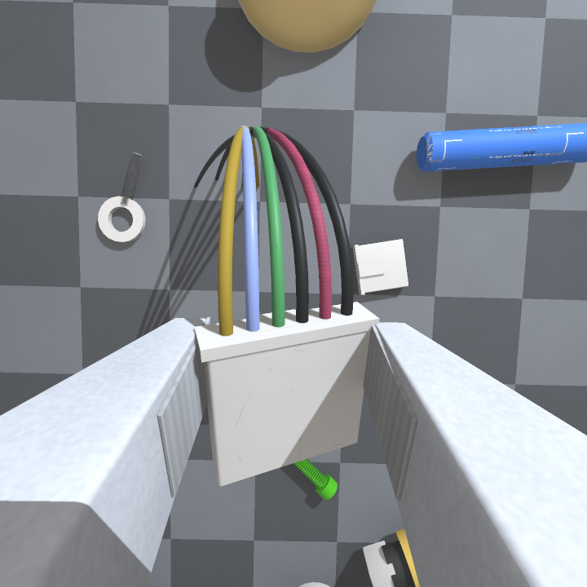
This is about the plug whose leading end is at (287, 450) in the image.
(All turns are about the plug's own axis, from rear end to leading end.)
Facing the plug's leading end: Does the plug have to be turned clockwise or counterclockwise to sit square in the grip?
Counterclockwise
